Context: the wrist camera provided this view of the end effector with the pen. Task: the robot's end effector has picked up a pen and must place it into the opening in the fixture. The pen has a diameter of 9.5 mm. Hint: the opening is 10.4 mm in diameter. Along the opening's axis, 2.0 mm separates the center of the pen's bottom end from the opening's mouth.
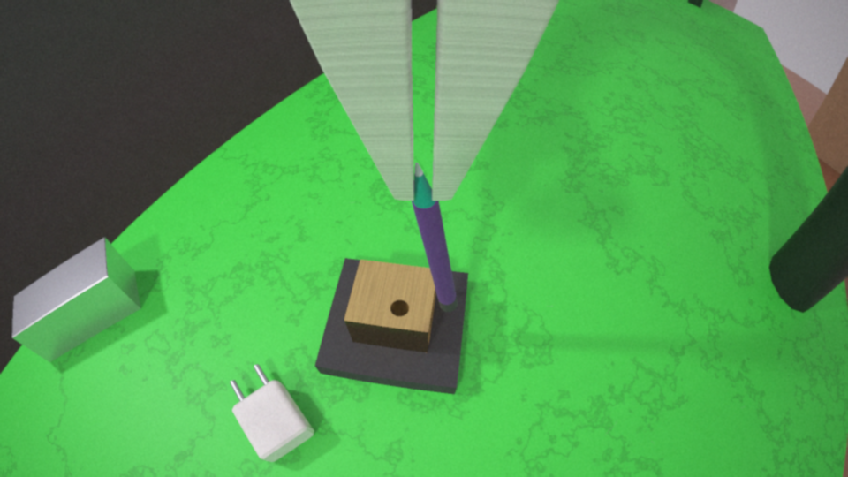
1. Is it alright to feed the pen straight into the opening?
Not yet. Tilt the pen's top 8.6 deg right and 3.6 deg away from the camera, pivoting on its bottom. Shift the pen 27 mm left and 2 mm towards the camera. Then slide it straight in.
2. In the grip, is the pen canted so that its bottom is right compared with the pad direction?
Yes
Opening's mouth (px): [399, 308]
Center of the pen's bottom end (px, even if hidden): [448, 304]
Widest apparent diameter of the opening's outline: 19 px
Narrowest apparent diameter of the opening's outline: 17 px
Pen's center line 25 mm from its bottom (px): [444, 283]
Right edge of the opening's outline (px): [409, 308]
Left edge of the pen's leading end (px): [442, 305]
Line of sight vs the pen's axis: 24.4 deg
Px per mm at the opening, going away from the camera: 1.6
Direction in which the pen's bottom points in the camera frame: [0.15, 0.55, 0.83]
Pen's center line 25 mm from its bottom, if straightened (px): [451, 280]
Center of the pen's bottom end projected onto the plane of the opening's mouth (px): [448, 306]
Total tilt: 9.3 deg
